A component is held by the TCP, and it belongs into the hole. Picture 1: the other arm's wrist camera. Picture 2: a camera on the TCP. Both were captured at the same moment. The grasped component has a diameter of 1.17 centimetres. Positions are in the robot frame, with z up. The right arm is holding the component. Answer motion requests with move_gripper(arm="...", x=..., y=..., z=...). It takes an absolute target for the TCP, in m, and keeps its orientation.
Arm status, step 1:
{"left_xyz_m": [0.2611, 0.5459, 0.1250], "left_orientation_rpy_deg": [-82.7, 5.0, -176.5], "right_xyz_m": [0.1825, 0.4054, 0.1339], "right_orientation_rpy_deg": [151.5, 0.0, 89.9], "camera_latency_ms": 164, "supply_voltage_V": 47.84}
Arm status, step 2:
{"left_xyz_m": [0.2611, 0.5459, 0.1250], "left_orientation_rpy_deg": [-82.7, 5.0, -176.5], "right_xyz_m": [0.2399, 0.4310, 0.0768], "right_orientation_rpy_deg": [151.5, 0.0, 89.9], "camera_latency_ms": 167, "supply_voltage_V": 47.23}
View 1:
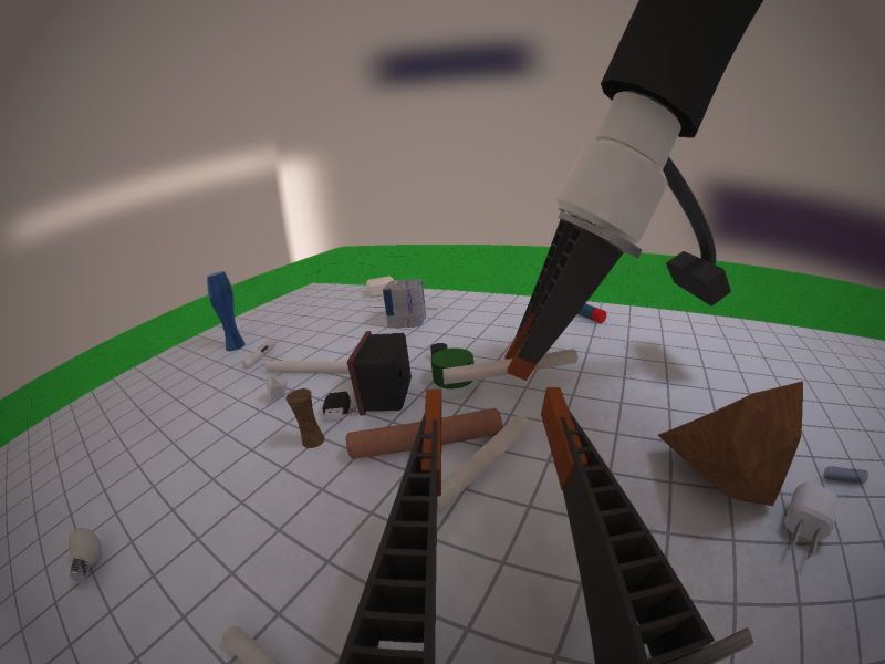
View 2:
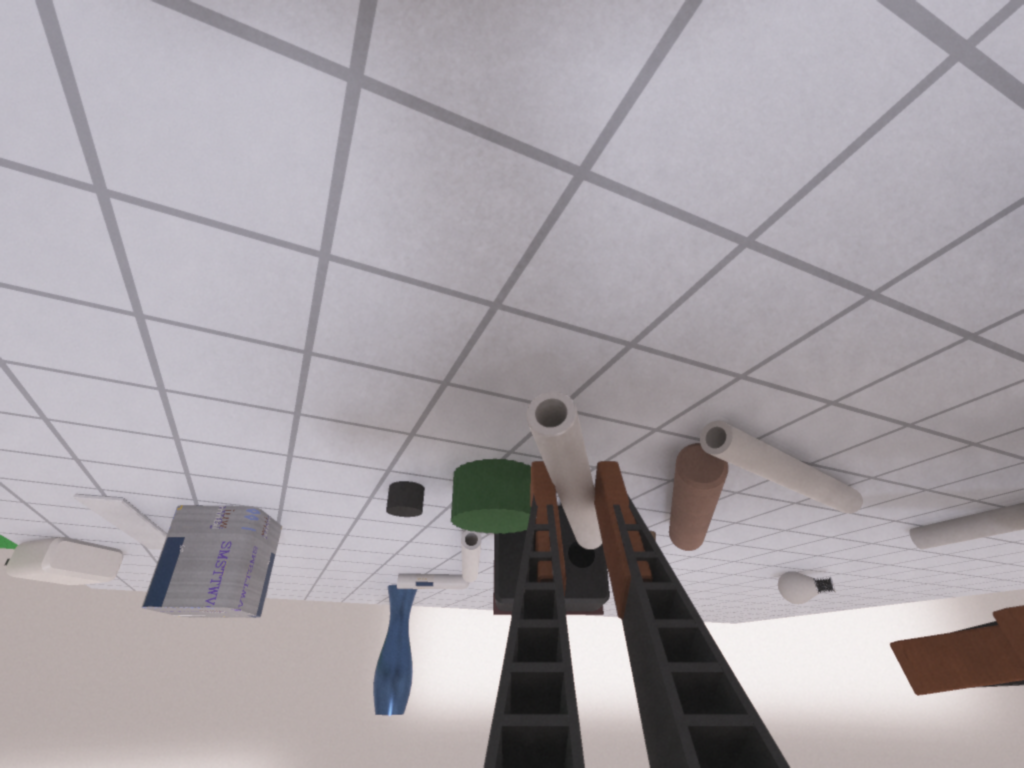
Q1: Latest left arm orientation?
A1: [-82.7, 5.0, -176.5]

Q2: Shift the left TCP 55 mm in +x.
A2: move_gripper(arm="left", x=0.3161, y=0.5459, z=0.1250)
